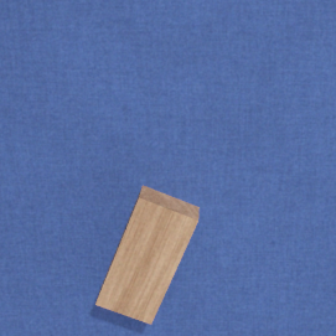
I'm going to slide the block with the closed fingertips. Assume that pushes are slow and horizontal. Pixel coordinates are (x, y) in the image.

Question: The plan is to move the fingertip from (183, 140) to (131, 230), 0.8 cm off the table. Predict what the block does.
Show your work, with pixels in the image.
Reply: In the image, it goes mostly down.
The center of mass is at (147, 256).
The push's line passes left of the center of mass.
Pushing down, left of the center of mass, turns it counterclockwise.
Answer: It slides, and turns counterclockwise by about 25° (seen from above).
